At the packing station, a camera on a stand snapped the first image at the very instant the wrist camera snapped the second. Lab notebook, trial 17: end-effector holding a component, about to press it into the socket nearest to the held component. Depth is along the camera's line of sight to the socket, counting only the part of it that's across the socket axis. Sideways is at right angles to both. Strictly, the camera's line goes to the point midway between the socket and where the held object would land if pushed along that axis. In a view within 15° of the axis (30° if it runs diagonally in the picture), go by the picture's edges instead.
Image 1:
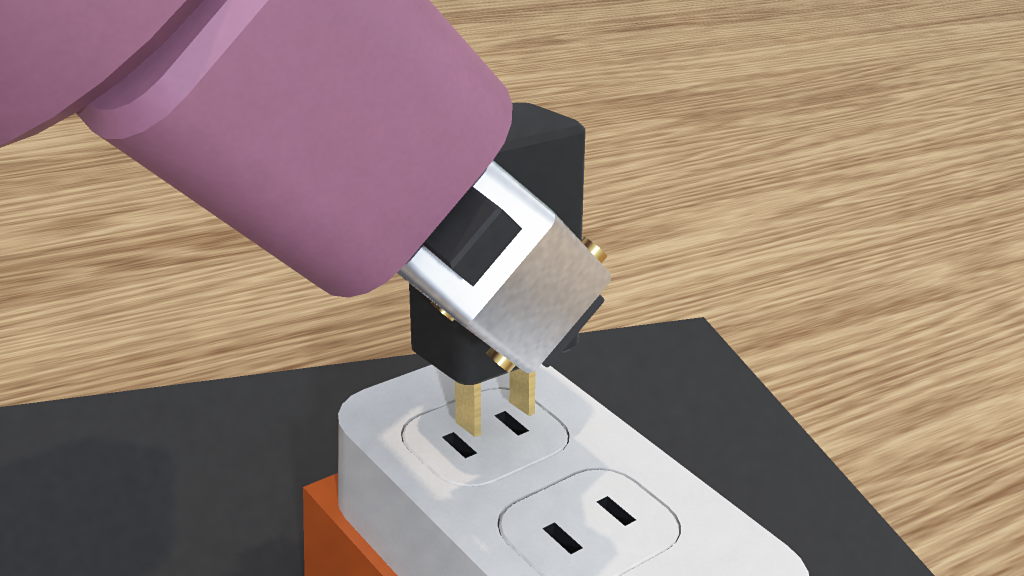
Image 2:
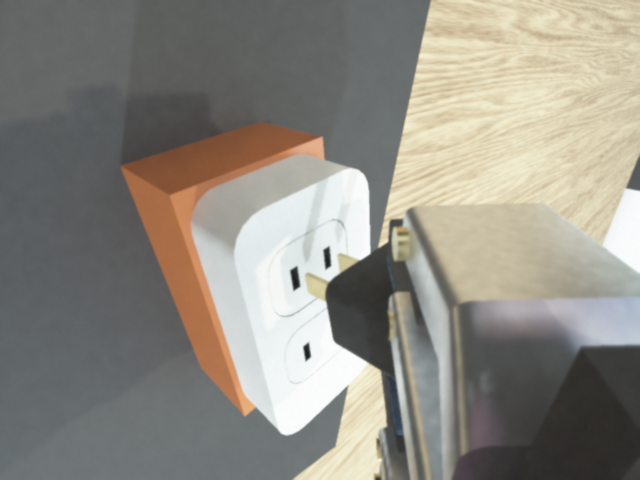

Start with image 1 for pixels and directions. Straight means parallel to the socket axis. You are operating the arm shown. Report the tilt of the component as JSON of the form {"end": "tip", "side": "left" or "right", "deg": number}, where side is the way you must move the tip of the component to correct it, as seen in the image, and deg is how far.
{"end": "tip", "side": "left", "deg": 4.5}
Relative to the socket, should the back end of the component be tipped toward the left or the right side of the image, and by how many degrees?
Toward the right side, 4.5 degrees
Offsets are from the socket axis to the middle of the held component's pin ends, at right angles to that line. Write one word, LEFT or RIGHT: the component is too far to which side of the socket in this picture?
RIGHT
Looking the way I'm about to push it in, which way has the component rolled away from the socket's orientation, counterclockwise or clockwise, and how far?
Clockwise, 1.9°.
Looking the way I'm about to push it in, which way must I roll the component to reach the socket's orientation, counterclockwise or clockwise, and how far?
Counterclockwise, 1.9°.
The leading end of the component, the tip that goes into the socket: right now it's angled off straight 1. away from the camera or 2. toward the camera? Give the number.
2
